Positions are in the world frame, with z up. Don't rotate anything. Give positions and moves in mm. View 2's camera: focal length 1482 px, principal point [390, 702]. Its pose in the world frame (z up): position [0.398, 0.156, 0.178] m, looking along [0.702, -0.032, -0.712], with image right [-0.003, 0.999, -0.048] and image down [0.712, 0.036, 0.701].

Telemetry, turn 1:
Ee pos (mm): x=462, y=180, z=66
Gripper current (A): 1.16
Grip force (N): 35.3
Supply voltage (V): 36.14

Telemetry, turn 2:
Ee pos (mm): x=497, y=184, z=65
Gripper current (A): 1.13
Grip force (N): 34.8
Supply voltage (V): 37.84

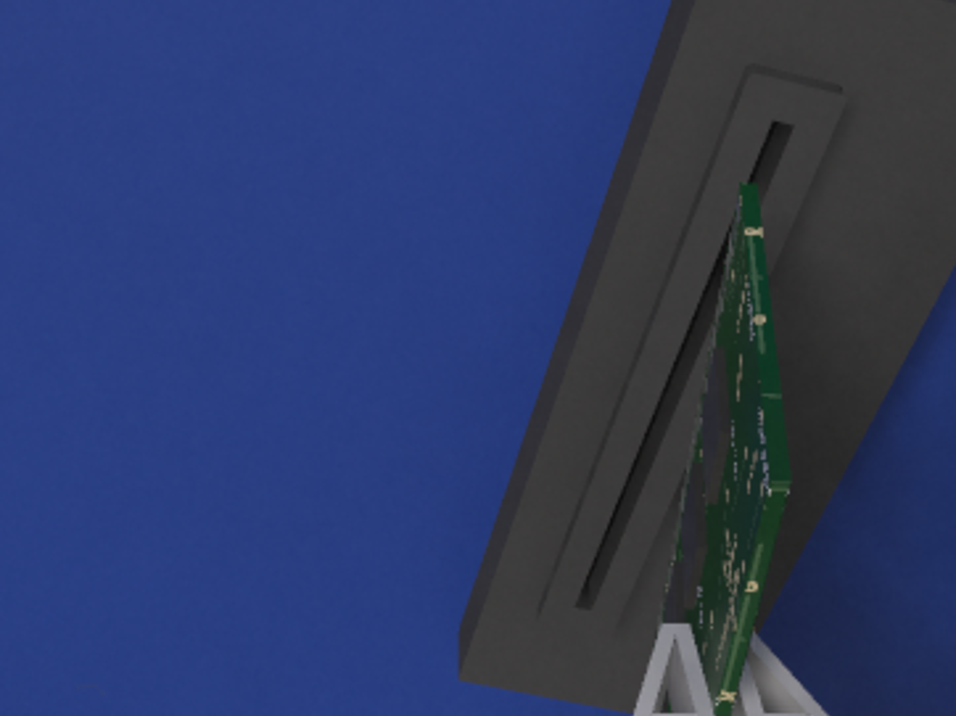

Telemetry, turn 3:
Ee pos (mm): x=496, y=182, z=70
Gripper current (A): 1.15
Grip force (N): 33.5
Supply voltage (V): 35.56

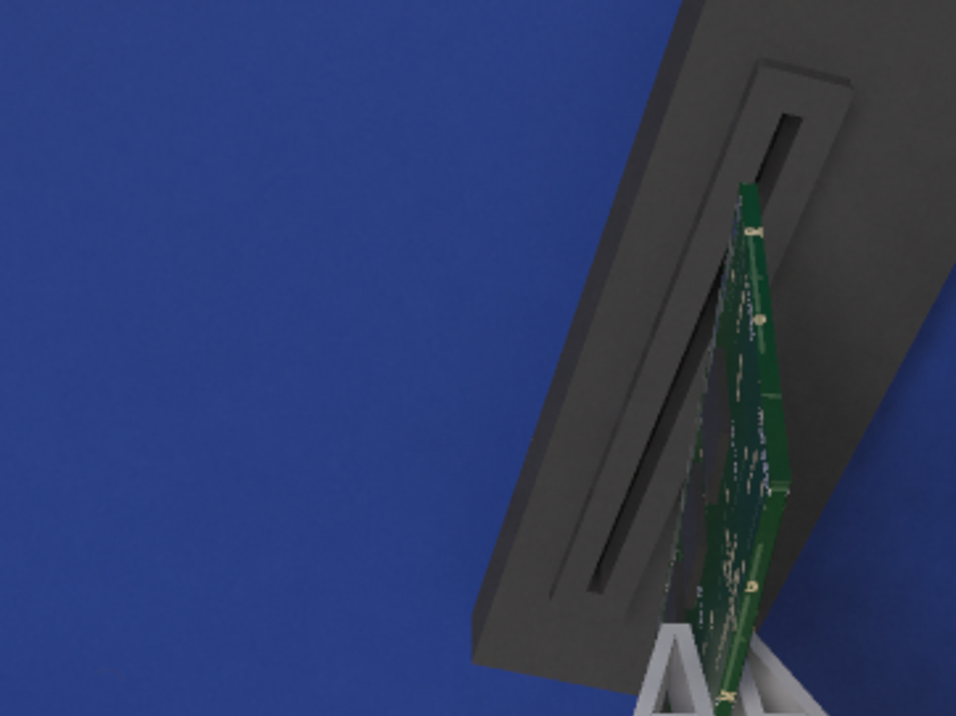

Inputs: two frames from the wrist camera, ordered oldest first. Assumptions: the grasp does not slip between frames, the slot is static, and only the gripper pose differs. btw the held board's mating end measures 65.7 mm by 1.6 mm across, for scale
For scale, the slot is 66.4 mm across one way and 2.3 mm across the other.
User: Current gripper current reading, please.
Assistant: 1.15 A
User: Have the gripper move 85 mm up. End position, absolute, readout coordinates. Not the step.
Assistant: x=496, y=182, z=155
